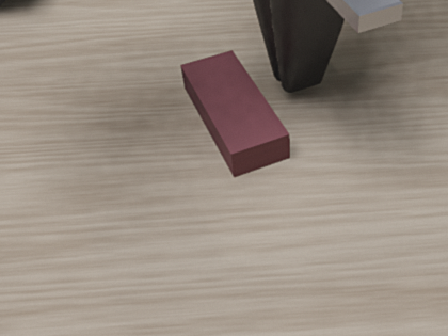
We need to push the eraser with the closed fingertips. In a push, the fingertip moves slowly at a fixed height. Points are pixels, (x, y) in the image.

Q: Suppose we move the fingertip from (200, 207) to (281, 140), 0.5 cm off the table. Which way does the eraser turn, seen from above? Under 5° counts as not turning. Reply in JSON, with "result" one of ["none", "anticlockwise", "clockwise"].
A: {"result": "anticlockwise"}
